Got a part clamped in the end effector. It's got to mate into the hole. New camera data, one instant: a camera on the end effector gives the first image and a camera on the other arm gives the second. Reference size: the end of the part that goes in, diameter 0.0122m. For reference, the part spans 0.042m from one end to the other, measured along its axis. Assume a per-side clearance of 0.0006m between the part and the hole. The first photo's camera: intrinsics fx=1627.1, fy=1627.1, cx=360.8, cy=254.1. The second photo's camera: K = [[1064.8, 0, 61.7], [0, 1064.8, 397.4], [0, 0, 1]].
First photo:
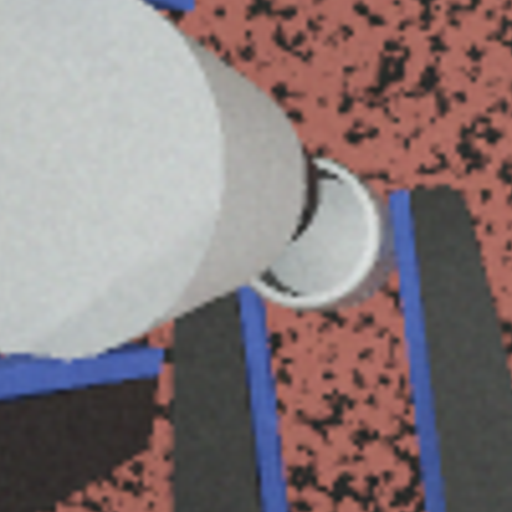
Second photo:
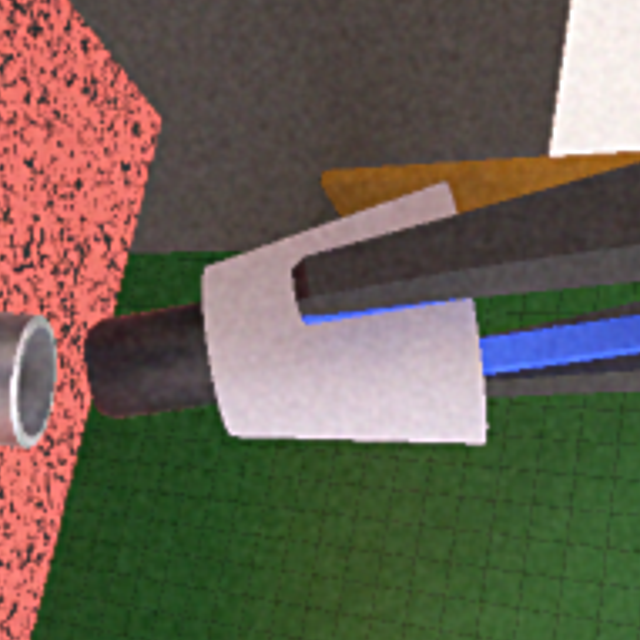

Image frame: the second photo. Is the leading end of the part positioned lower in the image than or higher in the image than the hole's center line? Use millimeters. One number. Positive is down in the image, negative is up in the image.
-2.0

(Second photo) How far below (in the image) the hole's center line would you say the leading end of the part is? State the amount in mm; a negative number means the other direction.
-2.0

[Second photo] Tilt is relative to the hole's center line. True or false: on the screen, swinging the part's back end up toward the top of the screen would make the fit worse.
True

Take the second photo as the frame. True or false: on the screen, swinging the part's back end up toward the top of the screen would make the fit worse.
True

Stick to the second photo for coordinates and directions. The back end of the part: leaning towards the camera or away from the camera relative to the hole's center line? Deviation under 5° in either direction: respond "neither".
neither

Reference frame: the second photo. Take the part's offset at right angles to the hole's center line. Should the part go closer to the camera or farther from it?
Closer

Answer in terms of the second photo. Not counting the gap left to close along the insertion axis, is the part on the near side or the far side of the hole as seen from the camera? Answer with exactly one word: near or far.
far
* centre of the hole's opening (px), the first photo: x=302, y=231
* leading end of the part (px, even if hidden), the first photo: x=269, y=189
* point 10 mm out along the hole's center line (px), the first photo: x=288, y=225
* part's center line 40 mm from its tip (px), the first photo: x=60, y=169
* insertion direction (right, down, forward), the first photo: [0.11, 0.04, 0.99]
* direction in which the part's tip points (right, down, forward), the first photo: [0.34, 0.00, 0.94]
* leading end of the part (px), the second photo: x=97, y=370
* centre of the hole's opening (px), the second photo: x=37, y=381
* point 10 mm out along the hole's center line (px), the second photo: x=118, y=390
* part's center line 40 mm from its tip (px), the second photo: x=444, y=316
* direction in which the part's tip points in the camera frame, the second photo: [-0.95, 0.14, 0.29]
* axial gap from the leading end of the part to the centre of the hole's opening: 6.1 mm
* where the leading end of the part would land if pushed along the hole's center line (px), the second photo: x=49, y=366
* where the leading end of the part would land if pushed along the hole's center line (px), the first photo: x=278, y=193
